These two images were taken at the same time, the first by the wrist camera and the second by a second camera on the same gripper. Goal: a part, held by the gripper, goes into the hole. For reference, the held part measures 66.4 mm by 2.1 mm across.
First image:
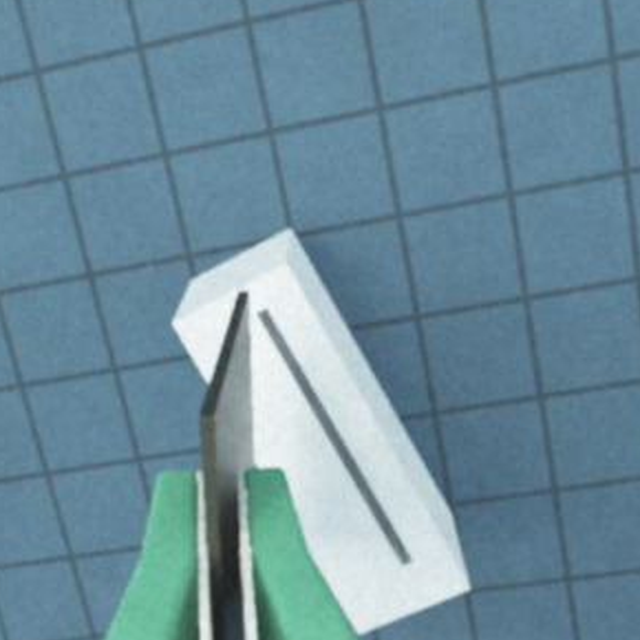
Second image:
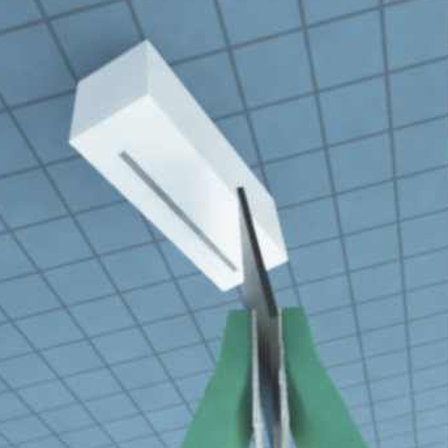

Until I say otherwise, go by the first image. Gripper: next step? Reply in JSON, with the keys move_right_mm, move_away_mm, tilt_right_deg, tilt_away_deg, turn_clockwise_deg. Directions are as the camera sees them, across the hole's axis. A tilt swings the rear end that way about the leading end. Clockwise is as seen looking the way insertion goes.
{"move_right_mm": 17.9, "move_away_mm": 6.6, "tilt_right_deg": 2, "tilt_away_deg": -5, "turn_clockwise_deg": -28}
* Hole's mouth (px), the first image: (336, 440)
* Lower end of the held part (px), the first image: (249, 446)
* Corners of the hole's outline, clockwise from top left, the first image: (255, 313), (267, 307), (413, 561), (402, 565)
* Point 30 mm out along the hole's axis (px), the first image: (339, 510)
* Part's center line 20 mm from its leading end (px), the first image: (237, 503)
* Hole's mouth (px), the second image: (184, 218)
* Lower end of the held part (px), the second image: (245, 270)
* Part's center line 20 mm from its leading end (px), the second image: (256, 318)
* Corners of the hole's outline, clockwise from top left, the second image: (117, 154), (124, 150), (239, 269), (233, 273)
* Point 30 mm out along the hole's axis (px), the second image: (190, 288)
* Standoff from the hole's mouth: 19.1 mm
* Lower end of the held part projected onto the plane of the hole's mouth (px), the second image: (238, 228)
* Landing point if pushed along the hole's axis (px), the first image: (255, 406)
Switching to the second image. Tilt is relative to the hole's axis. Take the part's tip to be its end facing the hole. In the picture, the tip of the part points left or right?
left
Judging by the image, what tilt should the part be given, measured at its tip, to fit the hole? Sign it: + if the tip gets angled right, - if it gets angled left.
2°
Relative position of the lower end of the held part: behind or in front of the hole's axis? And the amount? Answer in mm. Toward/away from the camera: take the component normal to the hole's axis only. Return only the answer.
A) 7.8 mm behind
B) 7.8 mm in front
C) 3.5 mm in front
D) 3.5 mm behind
A
